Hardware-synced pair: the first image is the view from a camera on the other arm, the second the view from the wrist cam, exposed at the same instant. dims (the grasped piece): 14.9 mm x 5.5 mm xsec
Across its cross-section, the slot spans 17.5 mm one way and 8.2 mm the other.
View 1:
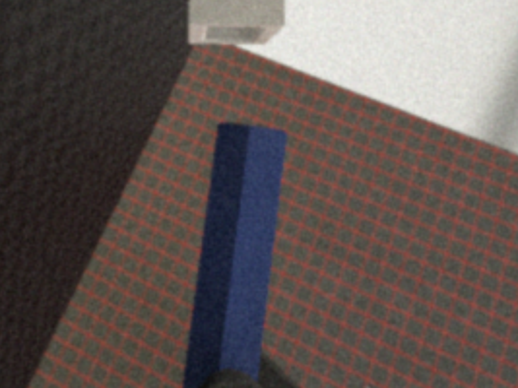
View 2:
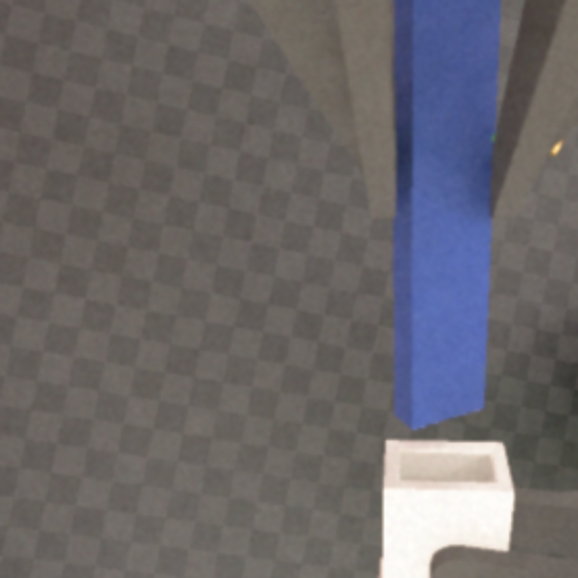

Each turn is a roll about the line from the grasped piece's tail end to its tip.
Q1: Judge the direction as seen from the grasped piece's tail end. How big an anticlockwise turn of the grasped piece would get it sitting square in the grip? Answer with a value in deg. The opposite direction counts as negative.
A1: -31
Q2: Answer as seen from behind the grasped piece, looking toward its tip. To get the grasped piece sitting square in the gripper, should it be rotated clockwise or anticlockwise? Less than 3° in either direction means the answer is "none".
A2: clockwise
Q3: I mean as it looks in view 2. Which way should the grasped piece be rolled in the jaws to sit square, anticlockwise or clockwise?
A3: clockwise
